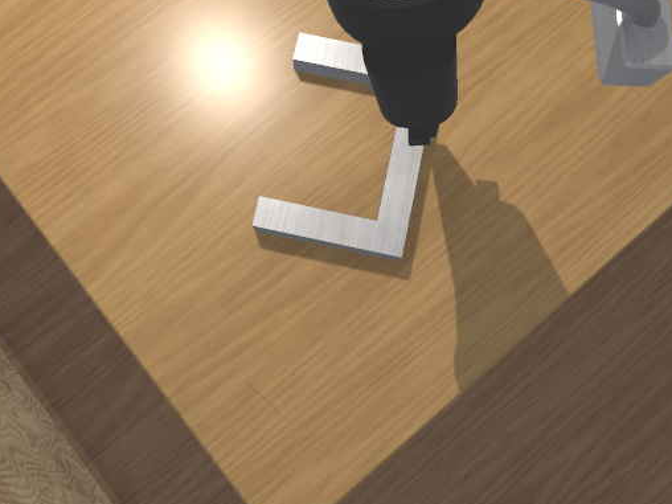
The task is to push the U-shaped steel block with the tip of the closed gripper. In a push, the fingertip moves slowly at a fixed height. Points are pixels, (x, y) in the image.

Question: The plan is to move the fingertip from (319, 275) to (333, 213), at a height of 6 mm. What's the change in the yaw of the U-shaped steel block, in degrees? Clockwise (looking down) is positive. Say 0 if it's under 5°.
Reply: 0
